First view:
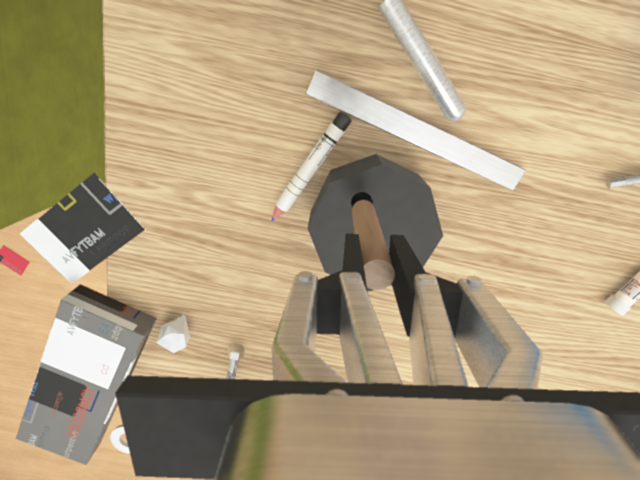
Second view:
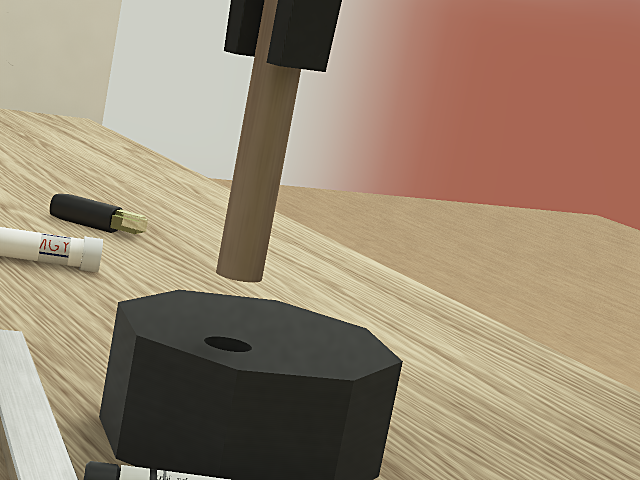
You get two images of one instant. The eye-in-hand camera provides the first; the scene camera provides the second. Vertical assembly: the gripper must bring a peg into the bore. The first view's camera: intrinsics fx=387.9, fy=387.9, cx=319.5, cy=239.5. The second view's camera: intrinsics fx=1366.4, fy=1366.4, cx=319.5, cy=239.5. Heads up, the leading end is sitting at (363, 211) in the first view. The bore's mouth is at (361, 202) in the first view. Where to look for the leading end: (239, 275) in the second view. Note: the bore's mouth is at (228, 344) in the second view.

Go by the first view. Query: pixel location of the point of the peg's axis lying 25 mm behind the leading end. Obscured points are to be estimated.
(366, 225)
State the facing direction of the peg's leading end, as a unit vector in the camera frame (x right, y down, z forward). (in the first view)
[0.03, -0.38, 0.92]
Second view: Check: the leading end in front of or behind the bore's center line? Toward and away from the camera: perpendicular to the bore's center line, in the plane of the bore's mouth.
in front
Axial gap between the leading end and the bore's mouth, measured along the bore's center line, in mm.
21.0 mm
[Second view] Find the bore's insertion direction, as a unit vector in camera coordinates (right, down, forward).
[-0.19, 0.96, 0.18]
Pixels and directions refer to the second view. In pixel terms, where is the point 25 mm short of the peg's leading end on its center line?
(254, 191)
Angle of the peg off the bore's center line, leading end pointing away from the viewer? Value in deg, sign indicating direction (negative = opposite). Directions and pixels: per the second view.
0
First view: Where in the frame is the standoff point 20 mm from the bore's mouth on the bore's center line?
(364, 212)
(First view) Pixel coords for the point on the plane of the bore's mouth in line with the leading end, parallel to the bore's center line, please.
(360, 201)
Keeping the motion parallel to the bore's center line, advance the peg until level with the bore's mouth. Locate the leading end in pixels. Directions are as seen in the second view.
(226, 345)
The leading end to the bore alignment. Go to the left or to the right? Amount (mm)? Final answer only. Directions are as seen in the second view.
0.4 mm right
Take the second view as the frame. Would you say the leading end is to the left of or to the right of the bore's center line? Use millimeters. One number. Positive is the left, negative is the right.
0.4
